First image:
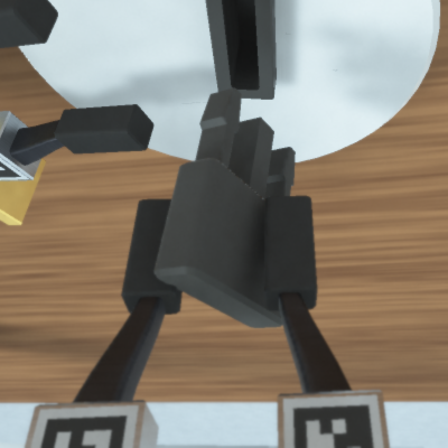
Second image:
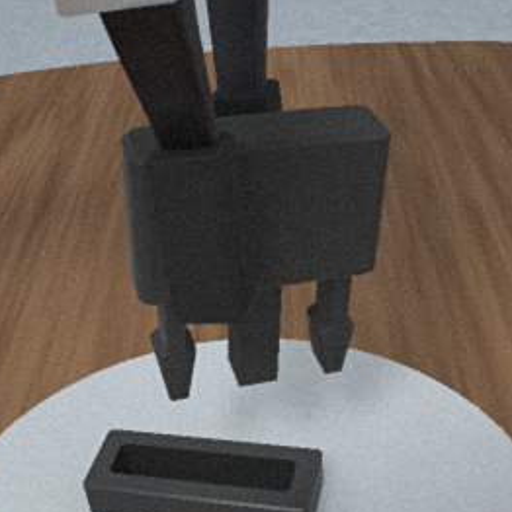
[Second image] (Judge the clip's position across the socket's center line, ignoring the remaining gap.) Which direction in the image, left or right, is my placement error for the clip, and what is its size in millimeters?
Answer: Right, 10.3 mm

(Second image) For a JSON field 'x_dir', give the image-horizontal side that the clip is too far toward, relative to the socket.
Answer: right

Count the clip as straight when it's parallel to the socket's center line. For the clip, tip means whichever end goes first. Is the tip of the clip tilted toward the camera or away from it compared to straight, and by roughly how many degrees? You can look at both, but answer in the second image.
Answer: Away from the camera, 4.2°

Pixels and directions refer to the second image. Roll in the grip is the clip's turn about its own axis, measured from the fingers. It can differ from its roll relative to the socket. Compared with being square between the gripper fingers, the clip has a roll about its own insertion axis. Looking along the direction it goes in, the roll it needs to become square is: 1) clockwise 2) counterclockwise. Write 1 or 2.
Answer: 1

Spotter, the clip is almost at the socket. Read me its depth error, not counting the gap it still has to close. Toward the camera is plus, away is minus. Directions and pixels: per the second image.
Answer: -1.6 mm

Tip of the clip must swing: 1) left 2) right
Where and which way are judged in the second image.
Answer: 2

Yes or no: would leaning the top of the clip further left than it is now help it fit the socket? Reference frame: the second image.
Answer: yes

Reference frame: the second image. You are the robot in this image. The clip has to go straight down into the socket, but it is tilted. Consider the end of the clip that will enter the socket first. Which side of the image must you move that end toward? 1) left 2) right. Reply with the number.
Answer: 2

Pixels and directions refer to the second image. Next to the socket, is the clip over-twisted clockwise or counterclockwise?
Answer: counterclockwise
